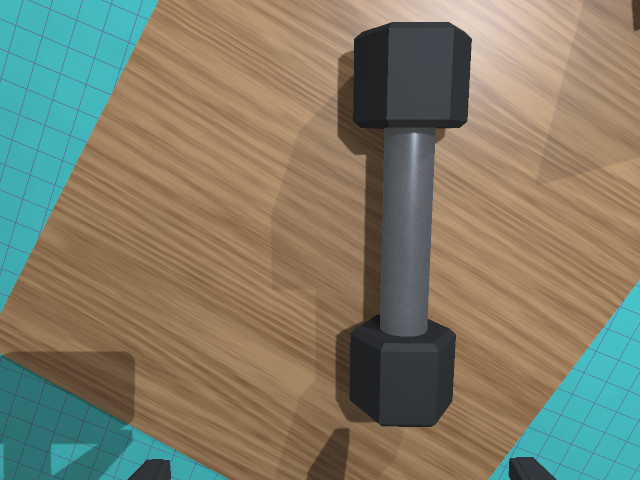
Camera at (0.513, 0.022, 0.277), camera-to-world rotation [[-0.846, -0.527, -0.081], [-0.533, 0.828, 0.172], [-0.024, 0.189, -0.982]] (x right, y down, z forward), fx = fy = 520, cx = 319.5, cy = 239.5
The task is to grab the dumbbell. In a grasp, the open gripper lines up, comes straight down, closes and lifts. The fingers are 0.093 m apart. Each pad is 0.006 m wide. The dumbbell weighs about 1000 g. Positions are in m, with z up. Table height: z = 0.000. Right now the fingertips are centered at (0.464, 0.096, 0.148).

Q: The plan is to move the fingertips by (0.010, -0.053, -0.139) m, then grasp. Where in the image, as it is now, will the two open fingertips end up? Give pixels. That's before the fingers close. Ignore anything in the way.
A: (283, 217) and (463, 214)

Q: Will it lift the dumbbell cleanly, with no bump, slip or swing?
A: Yes.

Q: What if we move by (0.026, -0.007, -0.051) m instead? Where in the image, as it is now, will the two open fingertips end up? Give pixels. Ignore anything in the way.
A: (161, 333) and (415, 330)

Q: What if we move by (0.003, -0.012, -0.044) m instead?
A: (219, 361) and (481, 358)

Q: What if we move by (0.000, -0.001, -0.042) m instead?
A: (208, 393) and (471, 390)

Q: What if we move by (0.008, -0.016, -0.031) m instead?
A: (203, 361) and (486, 357)
